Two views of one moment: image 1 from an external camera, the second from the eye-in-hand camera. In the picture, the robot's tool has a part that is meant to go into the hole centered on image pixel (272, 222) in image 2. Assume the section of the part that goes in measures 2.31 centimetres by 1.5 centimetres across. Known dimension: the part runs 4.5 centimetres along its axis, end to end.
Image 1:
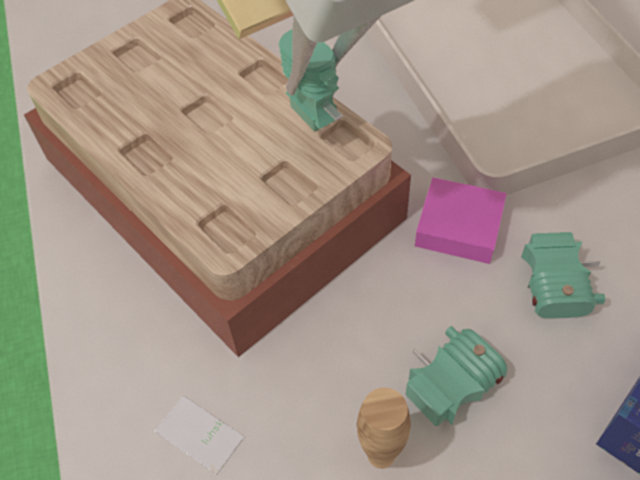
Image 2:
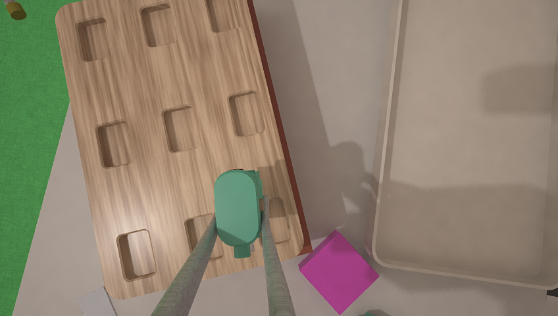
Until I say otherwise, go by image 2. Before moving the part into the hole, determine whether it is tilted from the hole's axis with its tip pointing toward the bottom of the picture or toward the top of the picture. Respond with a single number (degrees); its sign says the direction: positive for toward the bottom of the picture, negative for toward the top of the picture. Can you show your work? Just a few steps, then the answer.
Tip at (250, 200)
30 mm back along its center line: (242, 205)
If it were straight, that would be at (244, 204)
The difference has a component of 0.5 px toward the bottom of the picture
At about 2.19 px/mm, that's 0.5 / 2.19 = 0.2 mm
Its back end leans asin(0.2 / 30) = 0° that way
So: 0
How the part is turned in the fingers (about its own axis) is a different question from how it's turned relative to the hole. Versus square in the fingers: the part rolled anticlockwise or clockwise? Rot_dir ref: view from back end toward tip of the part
Anticlockwise
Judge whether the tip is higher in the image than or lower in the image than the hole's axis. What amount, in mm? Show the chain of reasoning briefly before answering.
Tip at (250, 200), hole at (272, 222)
Gap along the axis ≈ 13.5 mm
Pushed straight in, it lands at (252, 199)
Its miss has a component of 23.0 px toward the top of the picture
Scale that way ≈ 1.68 px/mm
Offset = 23.0 / 1.68 = 13.7 mm
So: Higher, 13.7 mm
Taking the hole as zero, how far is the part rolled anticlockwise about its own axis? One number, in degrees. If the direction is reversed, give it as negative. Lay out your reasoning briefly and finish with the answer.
Across its tip, its midline runs from (248, 181) to (252, 220)
Matched to the hole, that would run from (246, 181) to (254, 220)
So it's rolled about 8° clockwise
So: -8
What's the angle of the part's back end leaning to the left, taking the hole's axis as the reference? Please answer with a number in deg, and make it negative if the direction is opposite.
2
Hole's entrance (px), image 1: (347, 138)
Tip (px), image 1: (314, 113)
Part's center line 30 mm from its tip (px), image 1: (309, 71)
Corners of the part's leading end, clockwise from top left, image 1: (291, 107), (313, 95), (337, 119), (314, 132)
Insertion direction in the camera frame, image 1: [0.04, 0.57, 0.82]
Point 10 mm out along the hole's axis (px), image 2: (271, 224)
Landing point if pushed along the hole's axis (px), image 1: (315, 131)
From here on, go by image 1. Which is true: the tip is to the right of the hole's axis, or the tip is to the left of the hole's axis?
Left
